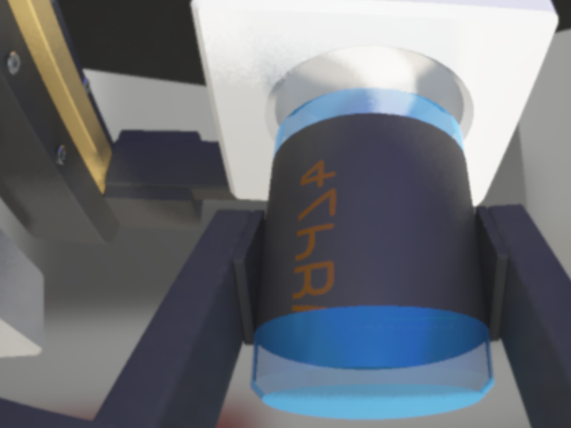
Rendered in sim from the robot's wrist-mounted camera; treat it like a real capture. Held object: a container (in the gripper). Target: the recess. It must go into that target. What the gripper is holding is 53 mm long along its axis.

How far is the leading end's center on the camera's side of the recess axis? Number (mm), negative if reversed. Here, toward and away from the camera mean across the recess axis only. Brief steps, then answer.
Leading end at [369, 144], recess at [369, 123]
Gap along the axis ≈ 6.8 mm
Pushed straight in, it lands at [368, 119]
Its miss has a component of 3.8 px closer to the camera
Scale that way ≈ 2.94 px/mm
Offset = 3.8 / 2.94 = 1.3 mm
Answer: +1.3
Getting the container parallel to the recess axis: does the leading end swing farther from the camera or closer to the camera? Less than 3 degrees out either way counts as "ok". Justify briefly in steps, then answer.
If it were straight, the container would be seen about 53° from end-on
It's seen about 53° from end-on
Its tail end leans 53 - 53 = 0°
Answer: ok
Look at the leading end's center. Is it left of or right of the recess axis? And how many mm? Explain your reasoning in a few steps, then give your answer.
Leading end at [369, 144], recess at [369, 123]
Gap along the axis ≈ 6.8 mm
Pushed straight in, it lands at [368, 119]
Its miss has a component of 1.0 px left
Scale that way ≈ 4.62 px/mm
Offset = 1.0 / 4.62 = 0.2 mm
Answer: 0.2 mm left
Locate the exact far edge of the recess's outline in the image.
[370, 176]
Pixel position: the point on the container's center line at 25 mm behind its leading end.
[370, 253]
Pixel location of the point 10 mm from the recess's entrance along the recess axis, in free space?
[370, 160]
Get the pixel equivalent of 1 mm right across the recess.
4.6
